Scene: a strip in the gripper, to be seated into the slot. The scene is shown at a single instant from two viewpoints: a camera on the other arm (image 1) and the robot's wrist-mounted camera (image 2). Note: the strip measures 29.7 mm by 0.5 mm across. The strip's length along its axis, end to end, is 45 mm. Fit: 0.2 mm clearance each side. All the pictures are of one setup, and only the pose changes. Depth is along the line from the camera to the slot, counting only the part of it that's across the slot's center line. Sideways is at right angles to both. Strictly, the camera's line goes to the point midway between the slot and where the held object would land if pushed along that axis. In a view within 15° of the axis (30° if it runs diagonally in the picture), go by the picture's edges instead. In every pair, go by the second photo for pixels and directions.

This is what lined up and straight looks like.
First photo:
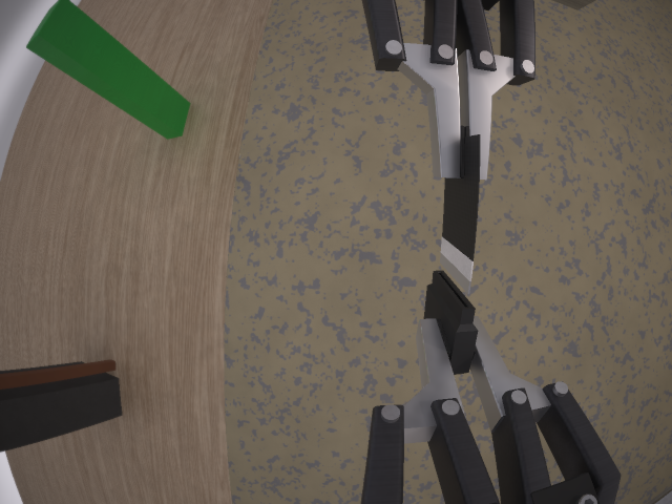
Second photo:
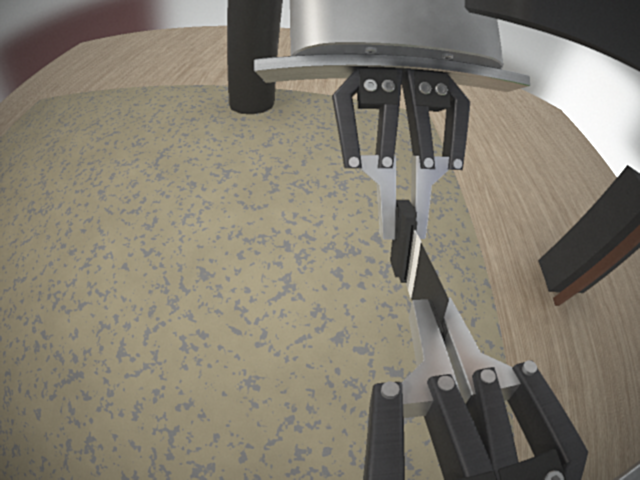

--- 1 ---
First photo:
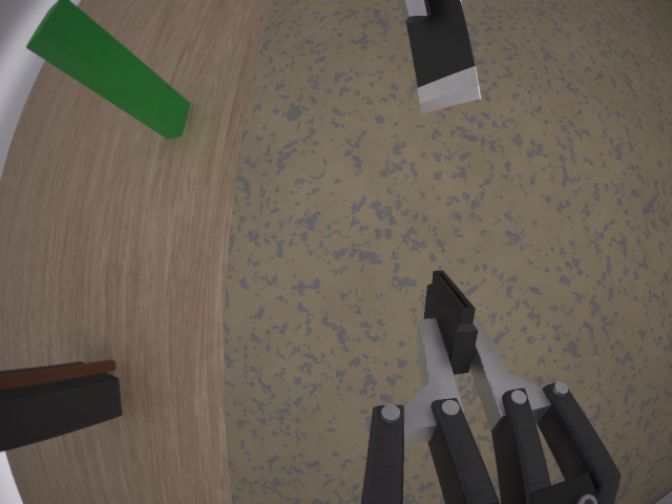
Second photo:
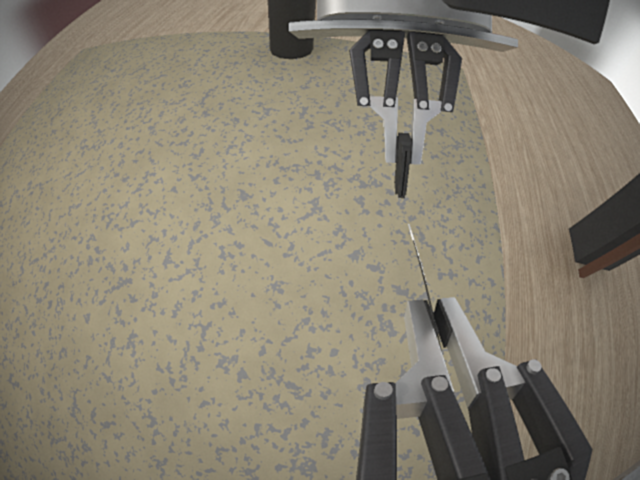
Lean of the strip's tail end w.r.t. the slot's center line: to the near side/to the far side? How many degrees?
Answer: 2° to the far side

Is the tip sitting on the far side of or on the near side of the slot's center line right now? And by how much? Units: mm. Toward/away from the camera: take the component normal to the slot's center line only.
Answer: 5.6 mm to the far side

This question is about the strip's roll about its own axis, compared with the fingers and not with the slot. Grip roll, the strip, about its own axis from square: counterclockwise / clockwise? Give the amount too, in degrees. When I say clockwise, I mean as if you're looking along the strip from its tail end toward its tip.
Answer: 22° counterclockwise

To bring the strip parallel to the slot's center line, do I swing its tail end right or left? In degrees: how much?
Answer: 6° left

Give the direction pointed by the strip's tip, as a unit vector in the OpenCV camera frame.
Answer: [0.05, -0.66, 0.75]

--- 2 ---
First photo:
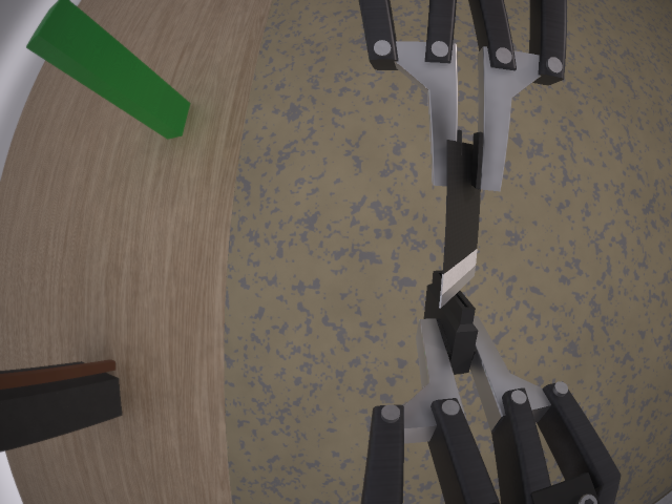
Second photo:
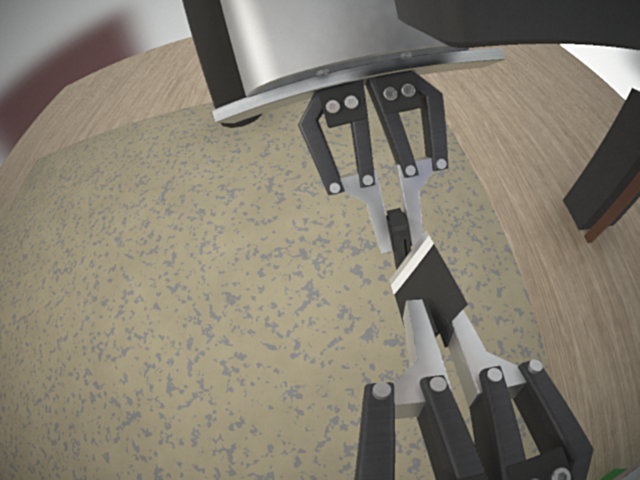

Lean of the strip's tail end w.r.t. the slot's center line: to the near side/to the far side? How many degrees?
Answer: 1° to the near side

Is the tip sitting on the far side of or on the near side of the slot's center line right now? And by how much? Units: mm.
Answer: 6.6 mm to the near side

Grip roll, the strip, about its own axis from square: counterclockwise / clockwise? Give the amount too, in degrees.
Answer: 28° clockwise

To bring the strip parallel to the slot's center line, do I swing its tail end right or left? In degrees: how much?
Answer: 1° left

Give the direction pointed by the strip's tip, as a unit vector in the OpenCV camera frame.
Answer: [-0.02, -0.54, 0.84]

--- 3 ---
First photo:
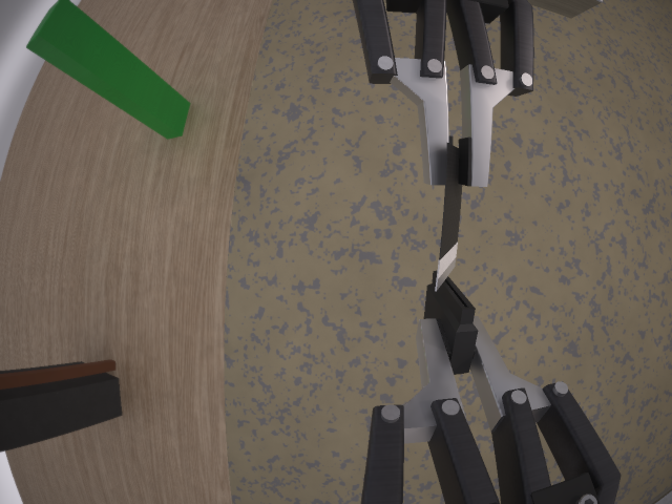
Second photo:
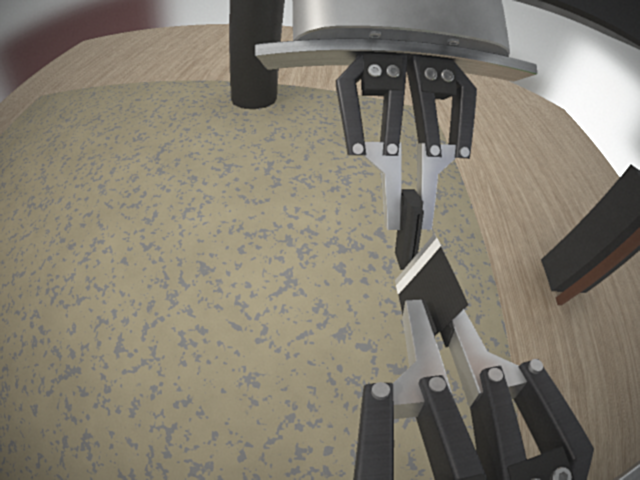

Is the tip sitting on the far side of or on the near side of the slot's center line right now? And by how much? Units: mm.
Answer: 5.5 mm to the far side

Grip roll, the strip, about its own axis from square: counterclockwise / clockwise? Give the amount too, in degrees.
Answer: 31° clockwise

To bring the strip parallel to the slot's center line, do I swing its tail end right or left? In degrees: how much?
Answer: 2° right

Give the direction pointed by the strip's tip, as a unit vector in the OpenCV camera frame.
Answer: [0.06, -0.52, 0.85]

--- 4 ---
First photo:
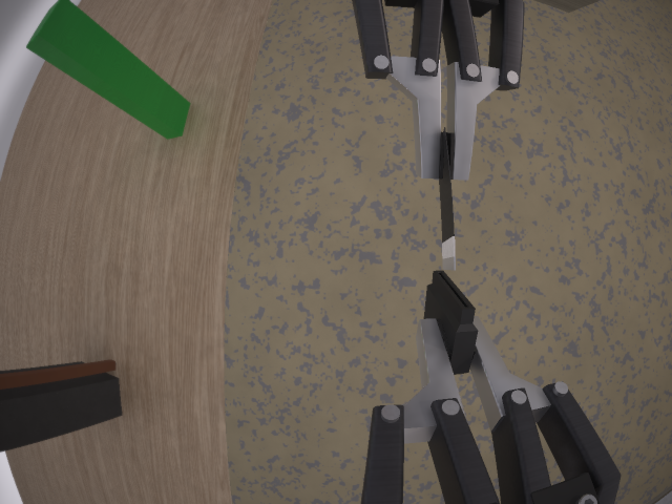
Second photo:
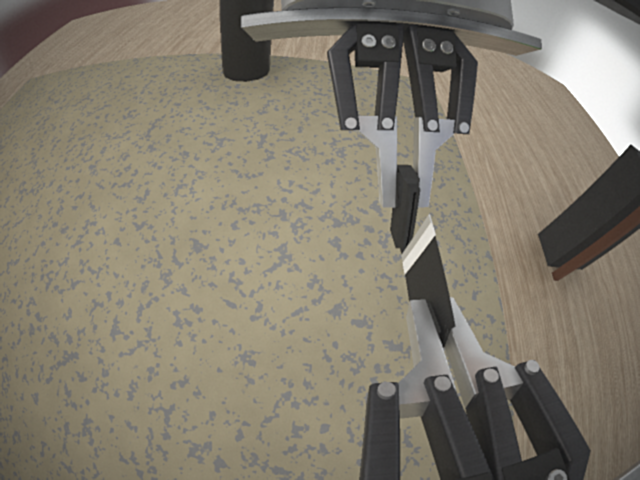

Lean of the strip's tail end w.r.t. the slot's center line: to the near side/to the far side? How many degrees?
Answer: 17° to the far side

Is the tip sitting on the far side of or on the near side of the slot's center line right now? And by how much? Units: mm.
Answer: 3.0 mm to the far side

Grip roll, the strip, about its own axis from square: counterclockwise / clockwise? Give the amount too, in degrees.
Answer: 11° clockwise

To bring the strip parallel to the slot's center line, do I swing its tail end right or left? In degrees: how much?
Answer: 8° right

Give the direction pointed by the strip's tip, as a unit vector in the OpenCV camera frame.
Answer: [0.00, -0.82, 0.57]
